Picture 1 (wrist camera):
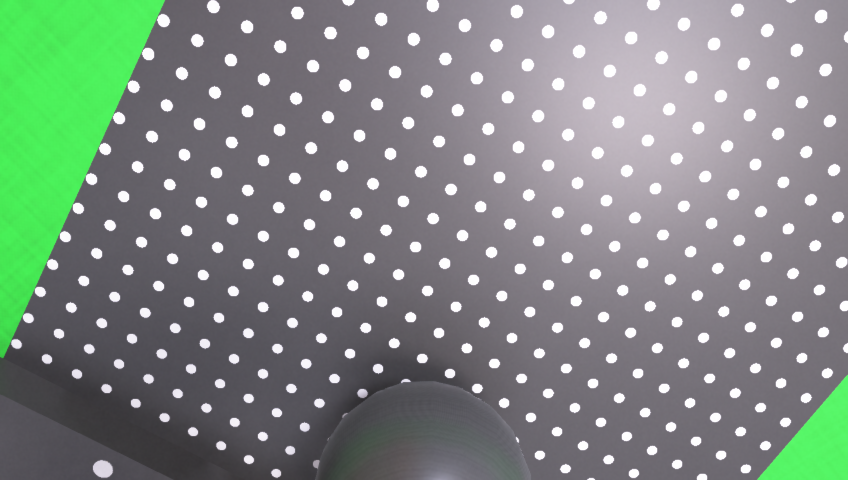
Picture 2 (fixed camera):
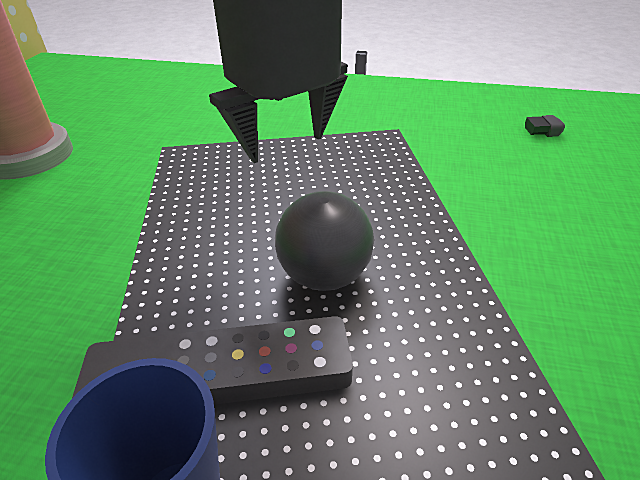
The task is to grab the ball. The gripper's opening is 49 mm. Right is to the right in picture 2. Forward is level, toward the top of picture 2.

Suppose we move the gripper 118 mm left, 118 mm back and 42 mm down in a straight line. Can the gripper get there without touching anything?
Yes
